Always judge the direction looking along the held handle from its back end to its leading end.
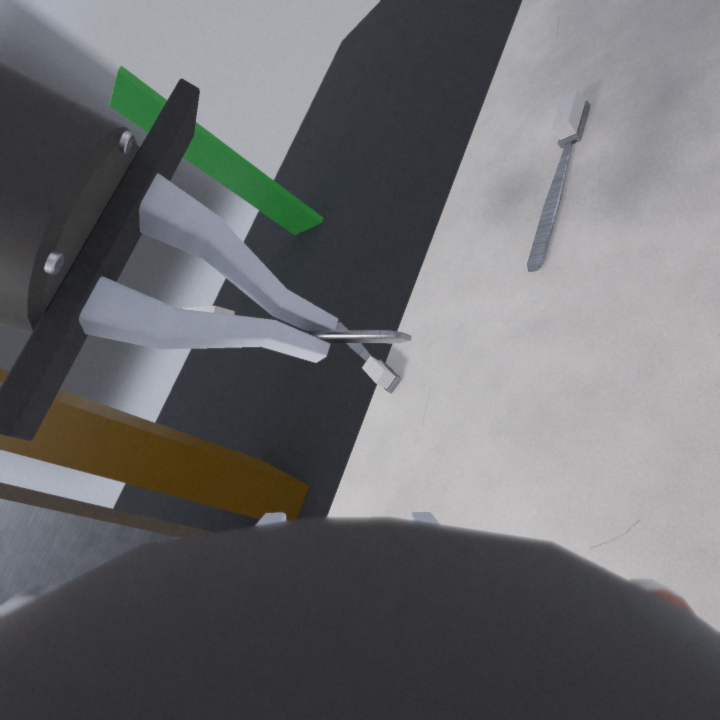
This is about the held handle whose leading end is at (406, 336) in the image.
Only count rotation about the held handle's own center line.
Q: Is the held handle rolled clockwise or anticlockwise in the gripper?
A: clockwise
